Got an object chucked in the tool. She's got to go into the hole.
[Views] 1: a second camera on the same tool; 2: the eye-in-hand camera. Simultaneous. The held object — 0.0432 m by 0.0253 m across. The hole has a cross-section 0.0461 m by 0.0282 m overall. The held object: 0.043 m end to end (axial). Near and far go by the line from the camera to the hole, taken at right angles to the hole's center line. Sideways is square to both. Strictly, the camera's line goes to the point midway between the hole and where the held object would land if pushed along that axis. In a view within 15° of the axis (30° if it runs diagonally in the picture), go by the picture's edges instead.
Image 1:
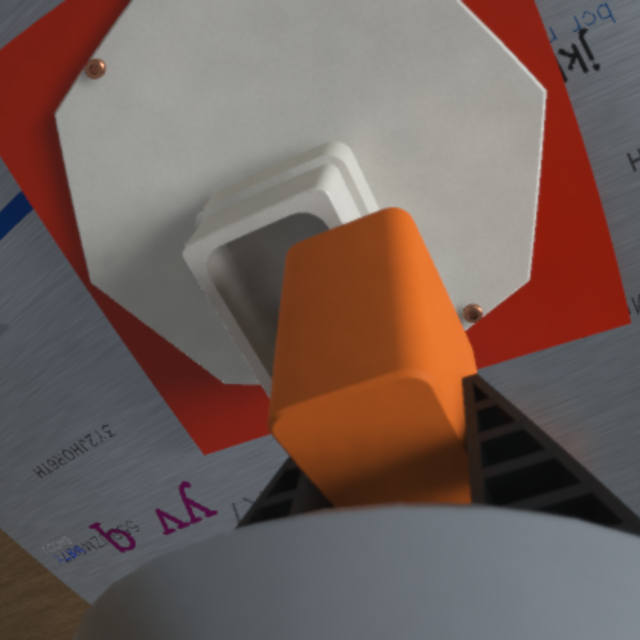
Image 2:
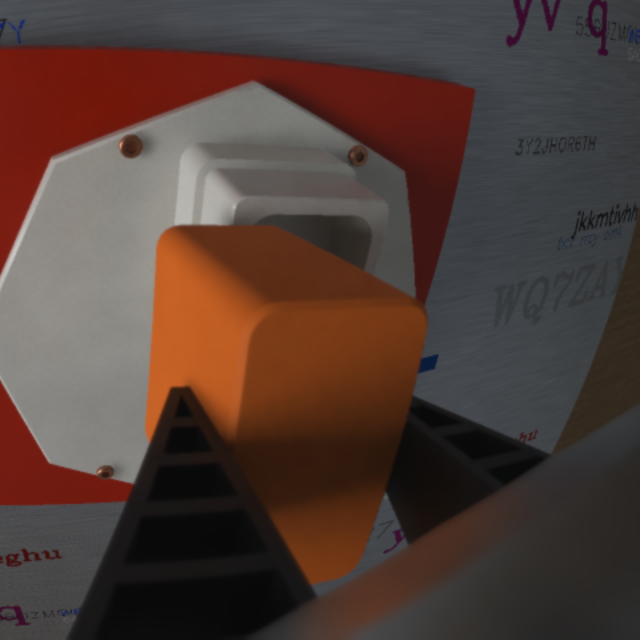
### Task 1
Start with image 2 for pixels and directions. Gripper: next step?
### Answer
Tilt the object's tail end 7° left and 9° away from the camera, pivoting on its leading end. Shift the object 0.0148 m right and 0.0120 m away from the camera. Then push it straight in.
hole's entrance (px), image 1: (304, 321)
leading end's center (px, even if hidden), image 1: (385, 306)
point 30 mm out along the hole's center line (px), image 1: (281, 403)
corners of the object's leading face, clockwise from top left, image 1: (283, 250), (401, 203), (473, 358), (373, 390)
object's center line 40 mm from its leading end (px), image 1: (396, 464)
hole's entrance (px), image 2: (294, 321)
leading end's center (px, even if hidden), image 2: (216, 339)
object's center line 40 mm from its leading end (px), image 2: (306, 456)
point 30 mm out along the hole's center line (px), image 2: (360, 416)
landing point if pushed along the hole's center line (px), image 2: (207, 322)
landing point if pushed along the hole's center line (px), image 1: (387, 293)
